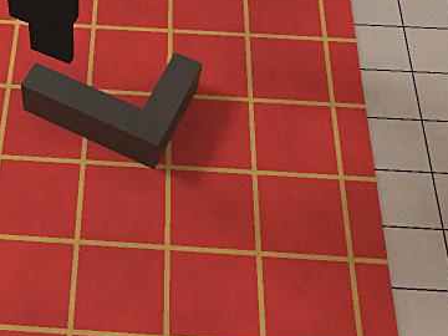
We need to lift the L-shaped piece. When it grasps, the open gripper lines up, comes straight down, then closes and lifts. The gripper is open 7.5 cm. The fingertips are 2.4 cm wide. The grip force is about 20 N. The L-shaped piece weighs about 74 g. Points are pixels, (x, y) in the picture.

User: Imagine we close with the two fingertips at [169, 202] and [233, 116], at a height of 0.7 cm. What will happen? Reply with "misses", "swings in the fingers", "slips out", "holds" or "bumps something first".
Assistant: misses
